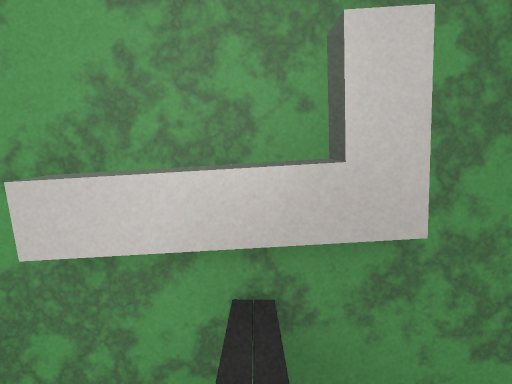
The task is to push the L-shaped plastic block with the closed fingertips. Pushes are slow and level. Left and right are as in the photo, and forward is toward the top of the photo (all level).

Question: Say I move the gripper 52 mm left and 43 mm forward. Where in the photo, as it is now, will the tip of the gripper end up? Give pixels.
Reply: [107, 203]

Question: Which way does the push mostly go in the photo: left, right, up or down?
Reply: left

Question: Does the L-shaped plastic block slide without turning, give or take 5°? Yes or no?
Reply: No

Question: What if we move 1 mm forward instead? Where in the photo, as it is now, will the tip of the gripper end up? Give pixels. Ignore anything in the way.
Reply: [253, 310]
